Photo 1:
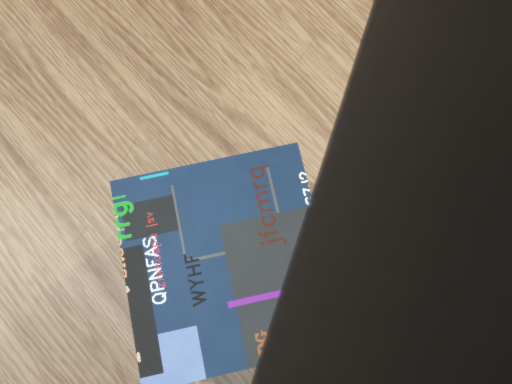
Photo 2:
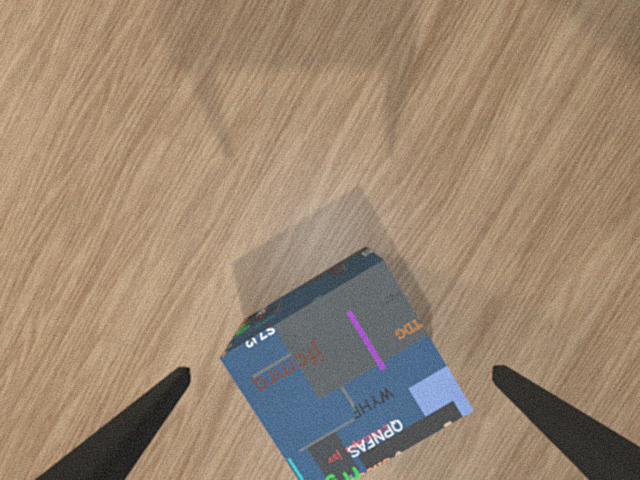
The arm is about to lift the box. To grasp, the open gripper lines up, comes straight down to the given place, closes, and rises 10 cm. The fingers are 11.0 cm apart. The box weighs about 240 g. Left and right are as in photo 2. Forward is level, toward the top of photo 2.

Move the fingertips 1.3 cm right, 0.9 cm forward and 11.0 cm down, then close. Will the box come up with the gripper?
No
